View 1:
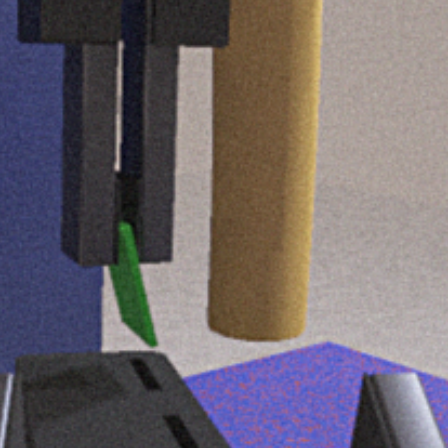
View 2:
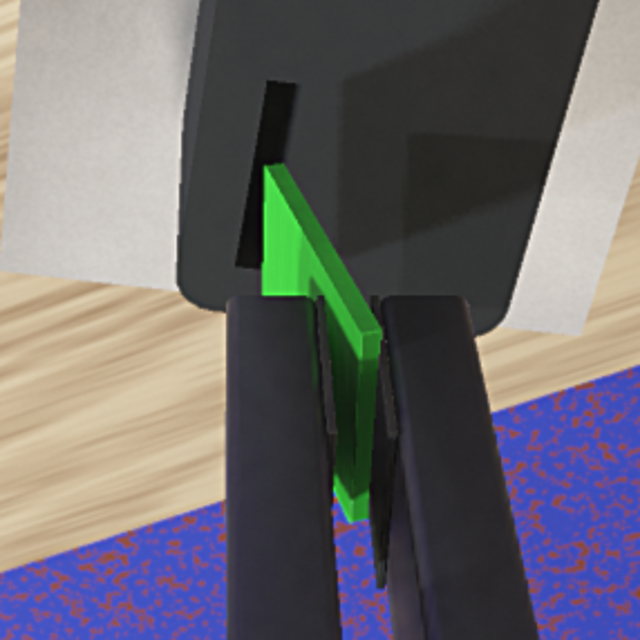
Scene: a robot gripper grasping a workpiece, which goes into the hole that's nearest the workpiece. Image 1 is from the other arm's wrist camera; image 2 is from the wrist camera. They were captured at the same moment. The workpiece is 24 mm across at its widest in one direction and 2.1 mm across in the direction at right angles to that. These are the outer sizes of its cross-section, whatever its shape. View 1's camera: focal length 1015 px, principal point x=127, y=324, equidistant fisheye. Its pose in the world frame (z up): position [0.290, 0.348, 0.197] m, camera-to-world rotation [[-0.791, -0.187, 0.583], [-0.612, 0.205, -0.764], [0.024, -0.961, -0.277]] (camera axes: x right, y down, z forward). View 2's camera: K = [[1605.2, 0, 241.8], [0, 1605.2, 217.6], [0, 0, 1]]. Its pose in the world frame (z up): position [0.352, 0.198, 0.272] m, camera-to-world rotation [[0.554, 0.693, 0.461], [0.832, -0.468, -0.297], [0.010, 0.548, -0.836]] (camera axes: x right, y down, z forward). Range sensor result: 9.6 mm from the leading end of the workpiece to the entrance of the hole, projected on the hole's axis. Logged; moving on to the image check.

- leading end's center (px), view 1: x=139, y=334
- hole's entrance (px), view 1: x=144, y=373
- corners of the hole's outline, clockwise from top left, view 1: x=128, y=358, x=142, y=358, x=163, y=390, x=146, y=391
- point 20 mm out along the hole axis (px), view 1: x=147, y=299
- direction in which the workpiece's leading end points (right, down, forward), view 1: [0.22, 0.91, 0.36]
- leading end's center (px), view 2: x=271, y=254
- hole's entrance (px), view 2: x=267, y=178
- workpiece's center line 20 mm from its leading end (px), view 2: x=327, y=358
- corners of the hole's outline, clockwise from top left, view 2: x=267, y=79, x=303, y=84, x=268, y=270, x=234, y=266
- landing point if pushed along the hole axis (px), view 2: x=269, y=208
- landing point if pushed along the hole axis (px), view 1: x=138, y=369

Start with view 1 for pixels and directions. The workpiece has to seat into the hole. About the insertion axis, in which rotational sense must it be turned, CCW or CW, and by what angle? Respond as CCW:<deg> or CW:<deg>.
CW:8

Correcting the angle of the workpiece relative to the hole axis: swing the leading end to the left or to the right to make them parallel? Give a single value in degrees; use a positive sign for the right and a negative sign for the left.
-14

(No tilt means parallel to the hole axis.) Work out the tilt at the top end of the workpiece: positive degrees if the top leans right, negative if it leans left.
-14°

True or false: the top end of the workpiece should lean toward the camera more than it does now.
False

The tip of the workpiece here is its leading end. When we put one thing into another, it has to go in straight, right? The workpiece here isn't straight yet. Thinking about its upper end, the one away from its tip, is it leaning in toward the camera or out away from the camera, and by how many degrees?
In toward the camera, 6 degrees.

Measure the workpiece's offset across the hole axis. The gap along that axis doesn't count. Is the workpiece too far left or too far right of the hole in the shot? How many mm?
Left, 1.7 mm

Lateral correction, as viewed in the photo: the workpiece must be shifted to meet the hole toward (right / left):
Right

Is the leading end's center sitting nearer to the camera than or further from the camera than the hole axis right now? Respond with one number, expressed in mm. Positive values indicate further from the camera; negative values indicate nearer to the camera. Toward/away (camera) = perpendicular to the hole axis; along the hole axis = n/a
3.8
